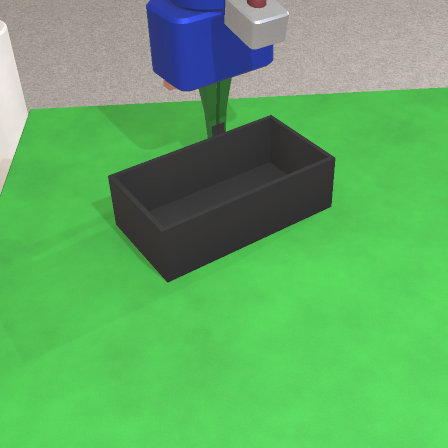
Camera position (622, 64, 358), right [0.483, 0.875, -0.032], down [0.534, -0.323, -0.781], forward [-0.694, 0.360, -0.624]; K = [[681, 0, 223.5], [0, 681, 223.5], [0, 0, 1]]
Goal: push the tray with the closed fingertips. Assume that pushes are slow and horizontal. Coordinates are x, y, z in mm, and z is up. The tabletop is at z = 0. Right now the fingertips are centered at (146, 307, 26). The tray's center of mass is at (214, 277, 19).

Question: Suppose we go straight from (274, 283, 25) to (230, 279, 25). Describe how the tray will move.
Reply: It slides along with almost no turn.
